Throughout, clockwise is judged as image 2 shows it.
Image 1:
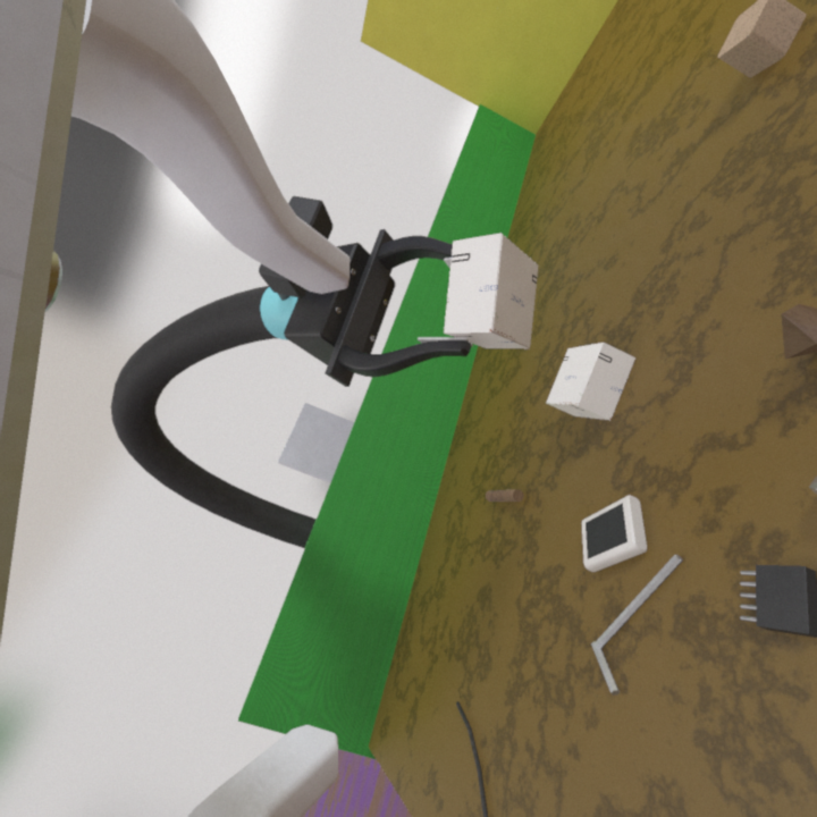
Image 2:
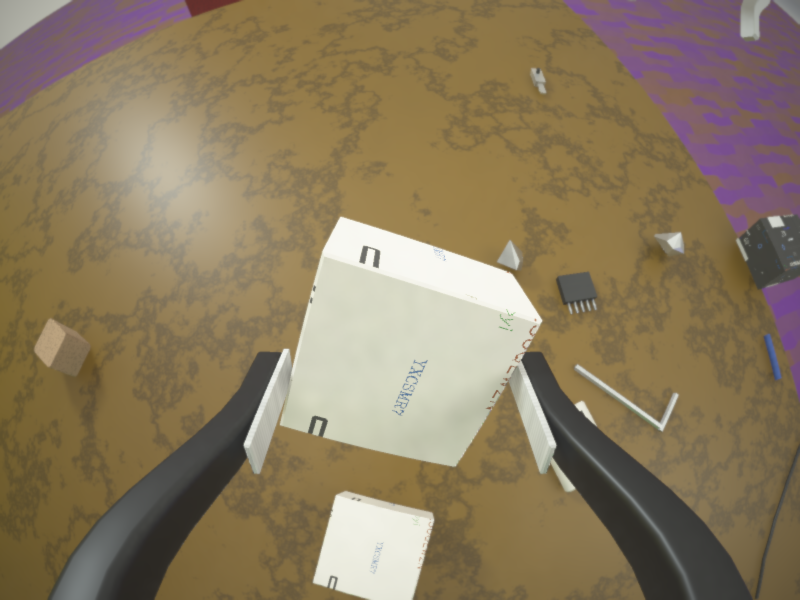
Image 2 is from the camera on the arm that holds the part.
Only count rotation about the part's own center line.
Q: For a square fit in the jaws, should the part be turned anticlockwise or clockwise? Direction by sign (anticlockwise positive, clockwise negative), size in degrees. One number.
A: 19
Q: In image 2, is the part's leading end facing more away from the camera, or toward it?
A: Away
